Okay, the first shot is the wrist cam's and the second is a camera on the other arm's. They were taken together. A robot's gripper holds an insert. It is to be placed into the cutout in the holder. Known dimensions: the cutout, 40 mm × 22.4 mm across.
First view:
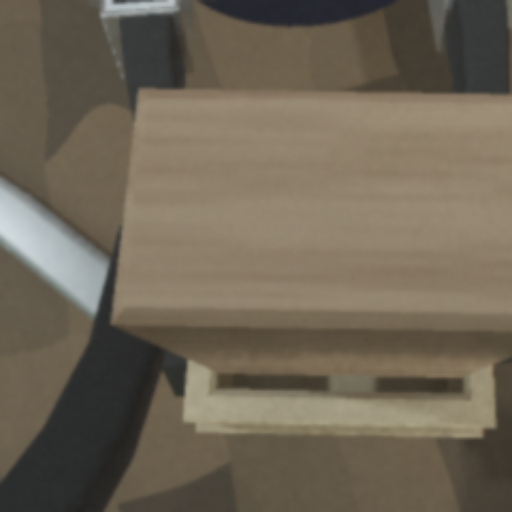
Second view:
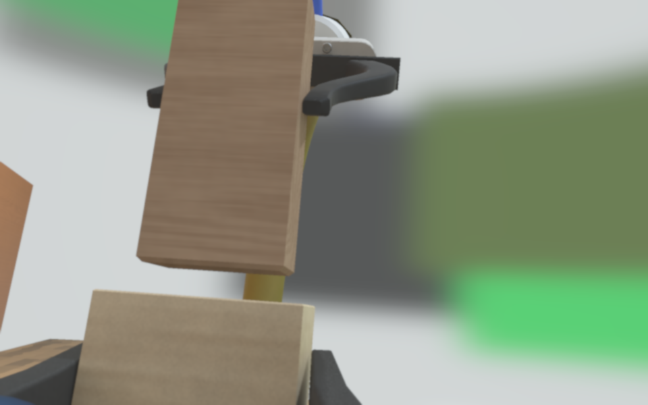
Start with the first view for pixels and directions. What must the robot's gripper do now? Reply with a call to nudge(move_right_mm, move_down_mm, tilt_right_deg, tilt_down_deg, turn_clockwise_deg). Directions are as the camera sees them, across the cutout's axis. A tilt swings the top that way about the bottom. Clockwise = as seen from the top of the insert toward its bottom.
nudge(0.0, 0.5, 0, 0, 0)

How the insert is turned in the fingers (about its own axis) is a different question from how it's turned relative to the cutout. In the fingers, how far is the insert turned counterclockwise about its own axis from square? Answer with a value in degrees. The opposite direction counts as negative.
-1
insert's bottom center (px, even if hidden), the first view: (341, 307)
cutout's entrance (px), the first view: (340, 315)
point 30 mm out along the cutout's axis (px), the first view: (340, 293)
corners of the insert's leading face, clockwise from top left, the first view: (235, 248), (448, 251), (452, 369), (227, 365)
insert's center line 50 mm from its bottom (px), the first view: (341, 259)
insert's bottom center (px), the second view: (219, 269)
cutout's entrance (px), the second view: (216, 298)
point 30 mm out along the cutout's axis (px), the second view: (230, 188)
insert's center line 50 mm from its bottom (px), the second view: (240, 96)
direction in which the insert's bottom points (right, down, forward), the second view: [-0.07, 0.97, -0.23]
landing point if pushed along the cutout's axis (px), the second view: (216, 298)
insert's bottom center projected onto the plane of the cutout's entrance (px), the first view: (341, 312)
